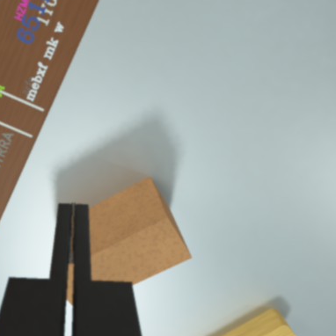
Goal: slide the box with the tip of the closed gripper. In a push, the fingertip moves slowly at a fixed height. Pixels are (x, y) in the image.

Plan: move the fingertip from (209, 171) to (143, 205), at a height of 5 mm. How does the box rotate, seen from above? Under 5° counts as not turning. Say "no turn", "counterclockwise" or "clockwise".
no turn
